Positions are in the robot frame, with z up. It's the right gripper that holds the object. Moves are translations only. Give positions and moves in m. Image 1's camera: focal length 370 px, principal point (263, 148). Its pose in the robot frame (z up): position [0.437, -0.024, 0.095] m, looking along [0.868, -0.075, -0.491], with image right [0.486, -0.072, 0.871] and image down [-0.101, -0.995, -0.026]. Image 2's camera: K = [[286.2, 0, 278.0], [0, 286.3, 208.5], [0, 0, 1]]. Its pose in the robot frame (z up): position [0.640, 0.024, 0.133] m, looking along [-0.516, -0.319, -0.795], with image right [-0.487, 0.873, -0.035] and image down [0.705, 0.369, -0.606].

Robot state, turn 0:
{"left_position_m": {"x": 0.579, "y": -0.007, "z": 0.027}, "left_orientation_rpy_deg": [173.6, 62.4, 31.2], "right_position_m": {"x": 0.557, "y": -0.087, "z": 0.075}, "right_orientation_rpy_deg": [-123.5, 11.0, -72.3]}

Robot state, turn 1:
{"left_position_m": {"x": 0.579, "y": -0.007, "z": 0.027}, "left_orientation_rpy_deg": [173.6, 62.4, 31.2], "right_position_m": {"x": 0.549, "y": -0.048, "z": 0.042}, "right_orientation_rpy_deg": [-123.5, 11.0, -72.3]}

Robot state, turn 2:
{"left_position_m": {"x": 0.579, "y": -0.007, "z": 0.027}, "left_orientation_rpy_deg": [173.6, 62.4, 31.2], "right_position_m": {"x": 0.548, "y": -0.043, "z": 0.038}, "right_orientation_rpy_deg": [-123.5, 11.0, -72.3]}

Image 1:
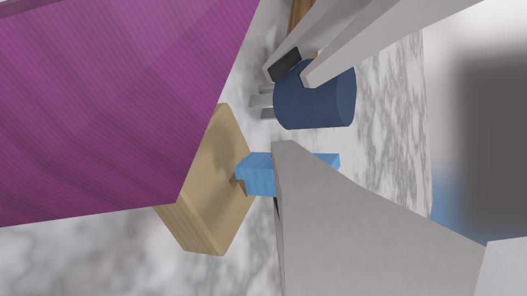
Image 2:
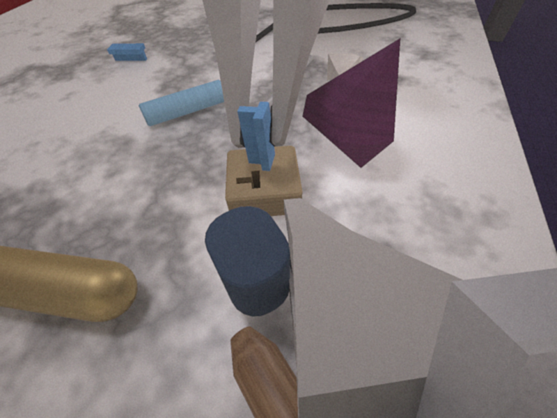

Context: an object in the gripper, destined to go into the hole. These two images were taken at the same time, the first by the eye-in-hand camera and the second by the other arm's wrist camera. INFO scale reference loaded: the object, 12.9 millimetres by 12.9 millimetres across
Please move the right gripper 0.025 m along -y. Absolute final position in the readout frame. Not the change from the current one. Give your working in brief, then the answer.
Now at {"x": 0.548, "y": -0.043, "z": 0.038}
Move by {"x": 0.000, "y": -0.025, "z": 0.000}
x: 0.548 + 0.000 = 0.548
y: -0.043 - 0.025 = -0.068
z: 0.038 + 0.000 = 0.038
=> {"x": 0.548, "y": -0.068, "z": 0.038}
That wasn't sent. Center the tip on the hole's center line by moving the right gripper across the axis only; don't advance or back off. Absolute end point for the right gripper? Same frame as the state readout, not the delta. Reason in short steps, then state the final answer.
Now at {"x": 0.548, "y": -0.043, "z": 0.038}
Move by {"x": 0.009, "y": -0.004, "z": 0.000}
x: 0.548 + 0.009 = 0.557
y: -0.043 - 0.004 = -0.047
z: 0.038 + 0.000 = 0.038
=> {"x": 0.557, "y": -0.047, "z": 0.038}
